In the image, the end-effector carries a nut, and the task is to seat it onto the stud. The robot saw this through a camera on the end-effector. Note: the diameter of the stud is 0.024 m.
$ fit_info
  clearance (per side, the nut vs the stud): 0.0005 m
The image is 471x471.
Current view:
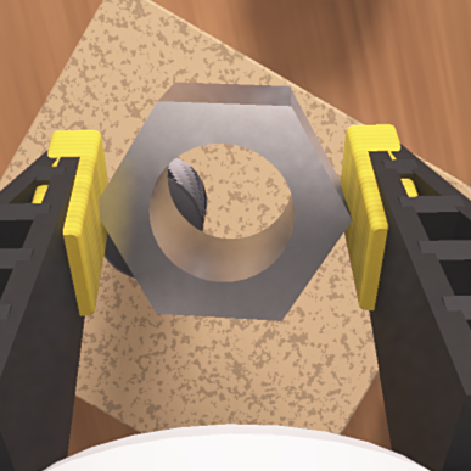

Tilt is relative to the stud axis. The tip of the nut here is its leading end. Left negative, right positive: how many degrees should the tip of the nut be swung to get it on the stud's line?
-4.8°
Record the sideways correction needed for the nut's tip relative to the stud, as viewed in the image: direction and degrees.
Left, 4.8°
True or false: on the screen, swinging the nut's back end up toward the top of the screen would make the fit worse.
False
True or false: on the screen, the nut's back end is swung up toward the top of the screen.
False
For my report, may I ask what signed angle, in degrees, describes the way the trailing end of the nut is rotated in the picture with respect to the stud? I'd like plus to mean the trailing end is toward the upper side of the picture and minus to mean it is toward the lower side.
-9.9°
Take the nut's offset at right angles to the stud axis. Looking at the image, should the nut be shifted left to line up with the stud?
Yes
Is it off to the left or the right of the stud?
right
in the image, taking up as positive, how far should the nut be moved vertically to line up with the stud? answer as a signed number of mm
-12 mm
